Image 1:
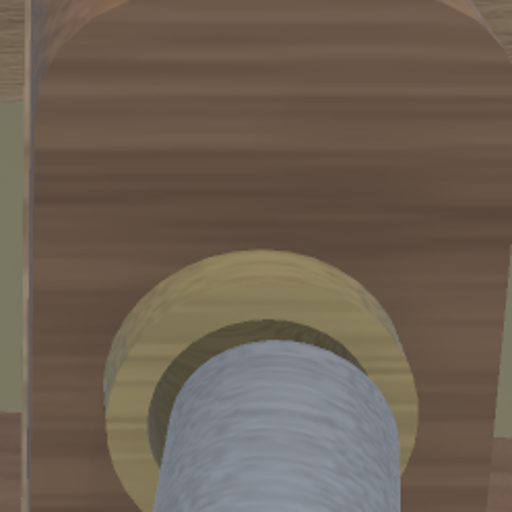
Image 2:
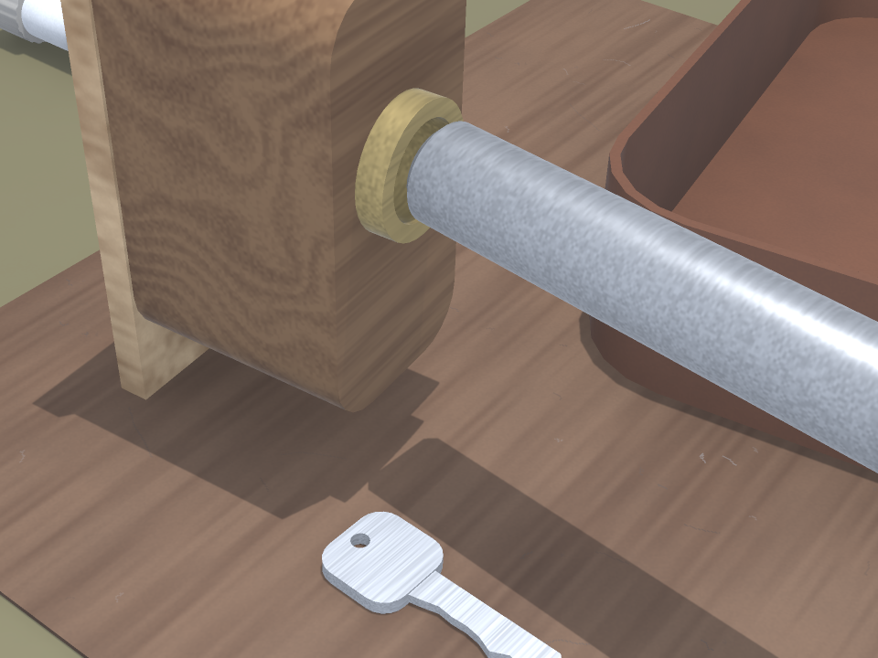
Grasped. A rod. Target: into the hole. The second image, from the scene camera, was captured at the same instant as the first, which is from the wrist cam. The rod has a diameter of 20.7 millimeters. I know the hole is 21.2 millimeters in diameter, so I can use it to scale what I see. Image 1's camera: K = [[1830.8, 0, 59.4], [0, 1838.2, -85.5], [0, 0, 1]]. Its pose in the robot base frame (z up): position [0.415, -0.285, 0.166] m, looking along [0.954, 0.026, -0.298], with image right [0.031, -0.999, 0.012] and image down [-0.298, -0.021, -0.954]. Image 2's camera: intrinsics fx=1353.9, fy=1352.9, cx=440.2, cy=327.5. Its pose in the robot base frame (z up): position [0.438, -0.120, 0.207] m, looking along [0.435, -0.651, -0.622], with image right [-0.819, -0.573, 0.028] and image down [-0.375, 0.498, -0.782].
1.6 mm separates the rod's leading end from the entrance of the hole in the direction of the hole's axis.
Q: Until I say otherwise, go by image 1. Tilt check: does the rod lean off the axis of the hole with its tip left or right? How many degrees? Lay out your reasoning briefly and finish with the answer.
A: Tip at [283, 429]
10 mm back along its center line: [278, 495]
If it were straight, that would be at [299, 495]
The difference has a component of 20.3 px left
At about 11.65 px/mm, that's 20.3 / 11.65 = 1.7 mm
Its back end leans asin(1.7 / 10) = 10° that way, so its tip points right
Answer: right, 10°
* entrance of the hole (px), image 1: [262, 422]
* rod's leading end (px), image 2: [436, 168]
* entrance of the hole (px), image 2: [424, 171]
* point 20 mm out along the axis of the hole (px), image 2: [516, 204]
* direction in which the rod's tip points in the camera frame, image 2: [-0.74, -0.44, 0.51]
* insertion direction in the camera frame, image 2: [-0.85, -0.35, 0.40]
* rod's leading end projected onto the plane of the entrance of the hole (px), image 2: [429, 166]
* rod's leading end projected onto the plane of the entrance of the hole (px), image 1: [281, 419]
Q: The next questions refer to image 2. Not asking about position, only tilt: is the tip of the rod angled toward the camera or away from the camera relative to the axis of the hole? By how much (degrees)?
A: away, 8°
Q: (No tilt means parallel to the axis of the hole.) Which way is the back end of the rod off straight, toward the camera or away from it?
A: Toward the camera, by 8°.
